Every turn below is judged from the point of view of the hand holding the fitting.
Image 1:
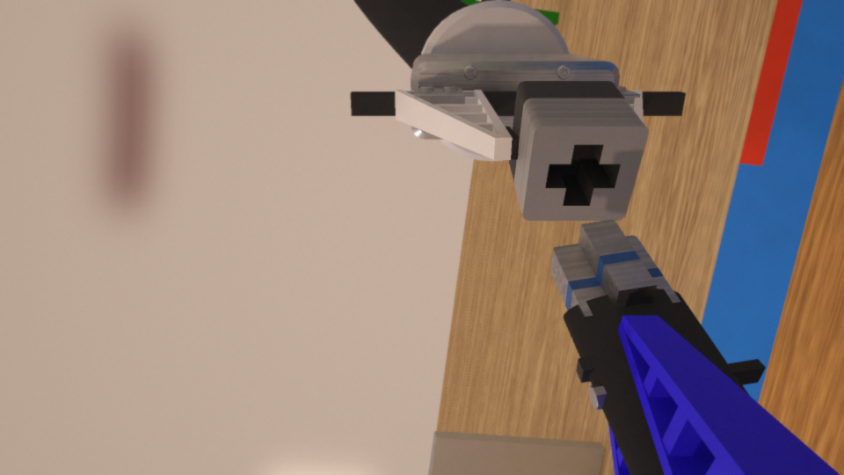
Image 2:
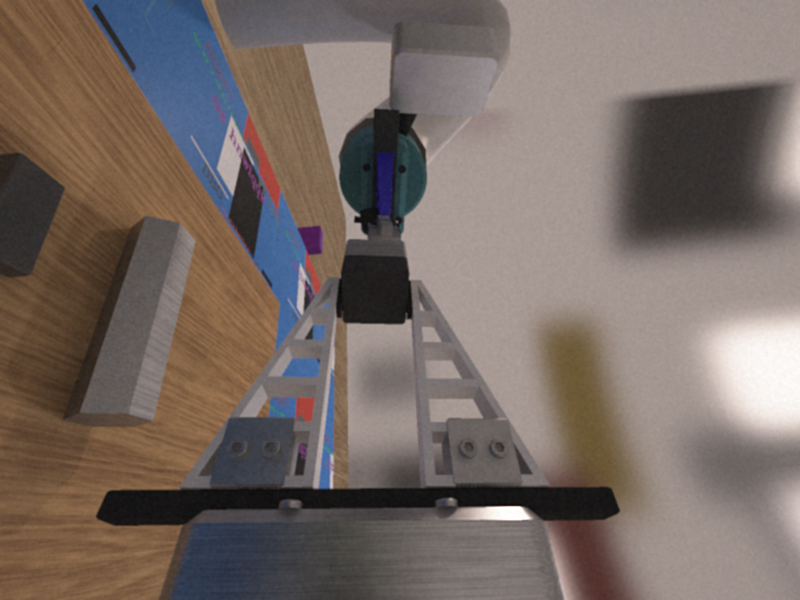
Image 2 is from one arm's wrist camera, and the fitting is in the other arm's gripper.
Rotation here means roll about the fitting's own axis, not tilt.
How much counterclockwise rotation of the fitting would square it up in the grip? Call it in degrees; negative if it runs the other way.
-6

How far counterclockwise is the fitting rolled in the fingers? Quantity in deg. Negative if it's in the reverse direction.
6
